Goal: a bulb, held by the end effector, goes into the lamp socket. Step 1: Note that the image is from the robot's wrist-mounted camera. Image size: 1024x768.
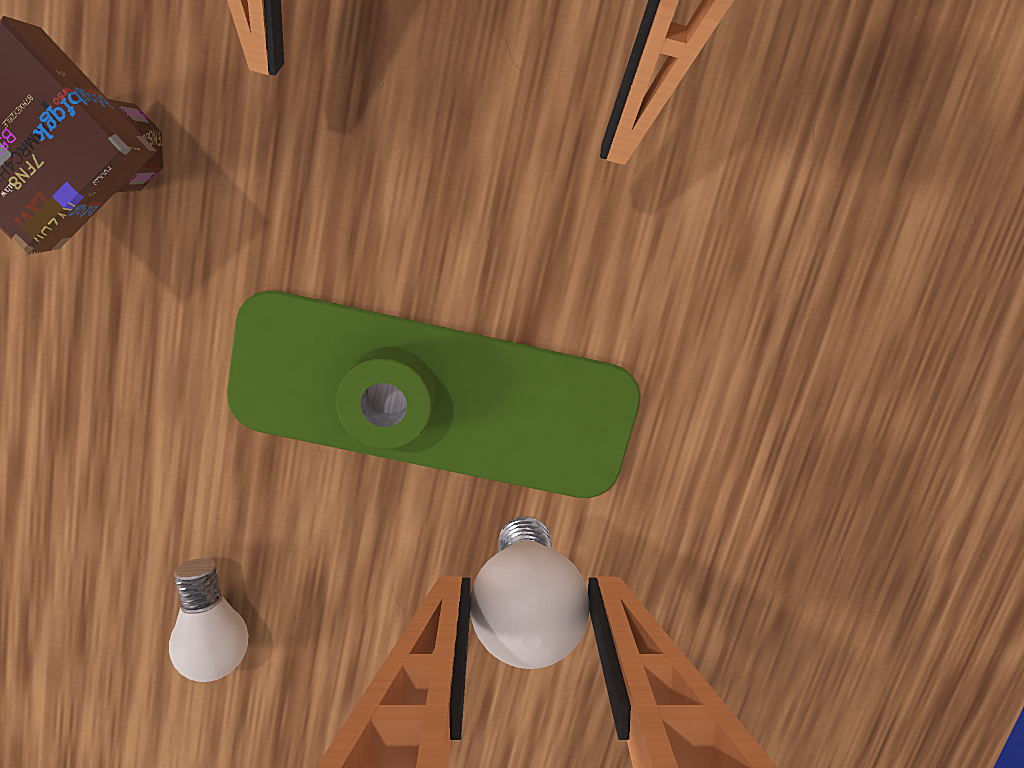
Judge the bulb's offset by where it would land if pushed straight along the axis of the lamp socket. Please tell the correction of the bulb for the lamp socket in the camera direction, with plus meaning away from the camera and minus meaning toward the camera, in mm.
-11.3 mm

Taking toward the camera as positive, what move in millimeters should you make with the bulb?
11.3 mm

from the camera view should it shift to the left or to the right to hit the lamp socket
to the left

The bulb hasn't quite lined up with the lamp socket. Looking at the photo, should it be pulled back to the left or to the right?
It should be pulled back to the left.
